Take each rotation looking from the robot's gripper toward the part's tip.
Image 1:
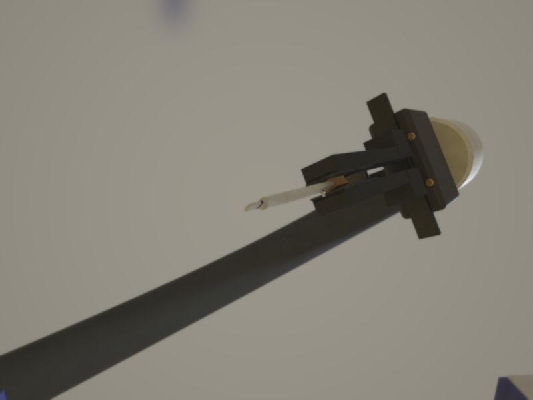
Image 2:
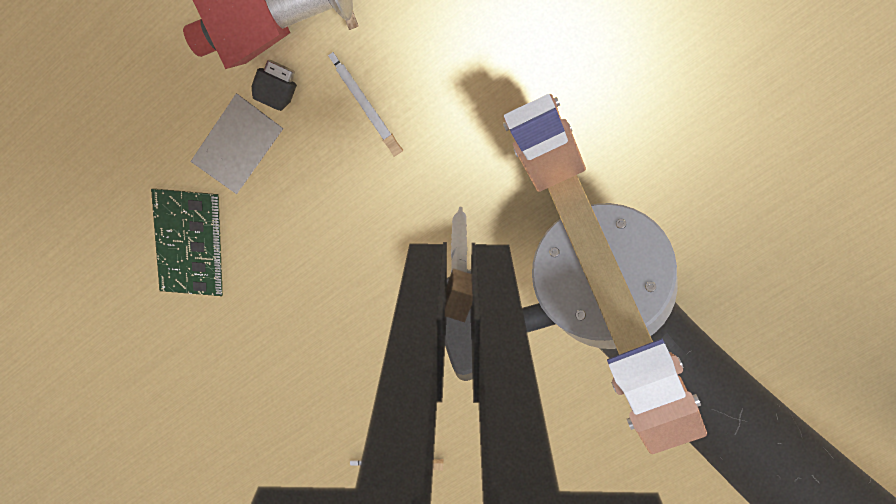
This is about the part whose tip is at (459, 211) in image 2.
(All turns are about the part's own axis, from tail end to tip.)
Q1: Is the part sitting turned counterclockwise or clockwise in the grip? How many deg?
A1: 19 degrees clockwise
